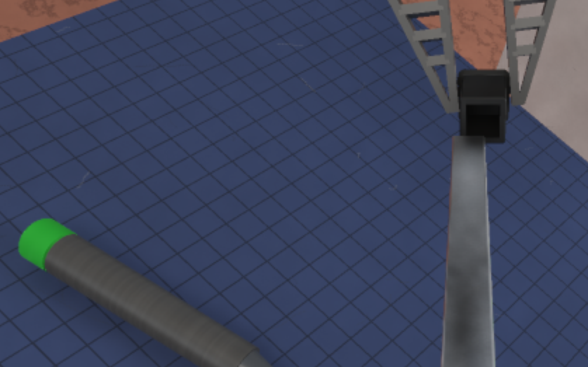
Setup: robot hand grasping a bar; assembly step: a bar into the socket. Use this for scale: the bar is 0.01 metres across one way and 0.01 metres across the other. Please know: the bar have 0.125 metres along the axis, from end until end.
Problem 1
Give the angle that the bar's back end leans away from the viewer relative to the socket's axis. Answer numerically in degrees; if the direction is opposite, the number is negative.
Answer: -0.6
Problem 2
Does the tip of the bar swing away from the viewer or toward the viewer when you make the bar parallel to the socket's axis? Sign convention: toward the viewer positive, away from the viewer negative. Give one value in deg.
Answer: 0.6
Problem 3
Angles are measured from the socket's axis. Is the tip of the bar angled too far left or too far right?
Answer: Too far left
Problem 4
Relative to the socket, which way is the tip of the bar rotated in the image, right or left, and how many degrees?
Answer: Left, 1.7 degrees
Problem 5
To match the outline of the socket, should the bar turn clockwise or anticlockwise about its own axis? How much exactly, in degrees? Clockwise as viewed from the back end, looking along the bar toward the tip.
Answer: 0.0 degrees
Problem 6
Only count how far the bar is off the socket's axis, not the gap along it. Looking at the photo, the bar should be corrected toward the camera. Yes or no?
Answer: Yes
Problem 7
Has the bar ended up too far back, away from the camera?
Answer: Yes
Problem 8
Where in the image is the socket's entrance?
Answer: (482, 121)
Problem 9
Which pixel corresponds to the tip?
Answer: (468, 151)
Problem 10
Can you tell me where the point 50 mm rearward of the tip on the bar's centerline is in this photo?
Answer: (468, 230)
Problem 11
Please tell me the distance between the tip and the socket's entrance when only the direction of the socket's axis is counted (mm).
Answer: 6.8 mm
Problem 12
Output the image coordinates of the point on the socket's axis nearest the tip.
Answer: (482, 129)
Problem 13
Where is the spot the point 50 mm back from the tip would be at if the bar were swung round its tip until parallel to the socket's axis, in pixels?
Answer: (462, 232)
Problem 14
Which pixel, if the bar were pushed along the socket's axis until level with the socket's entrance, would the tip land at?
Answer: (469, 142)
